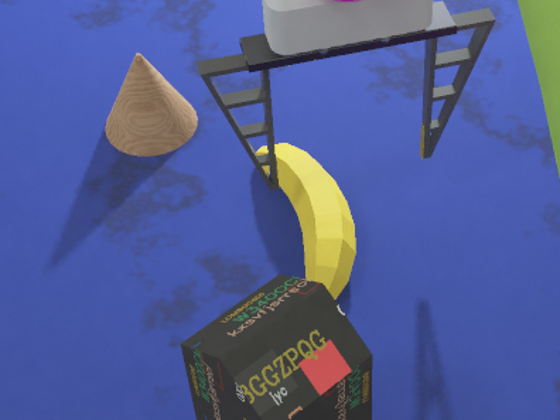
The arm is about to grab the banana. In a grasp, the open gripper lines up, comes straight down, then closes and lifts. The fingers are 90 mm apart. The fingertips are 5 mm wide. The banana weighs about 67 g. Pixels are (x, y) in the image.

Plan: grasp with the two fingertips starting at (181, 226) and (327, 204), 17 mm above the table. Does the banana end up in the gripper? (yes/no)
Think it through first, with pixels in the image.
Way in: a finger hits the banana at (327, 191).
Answer: no
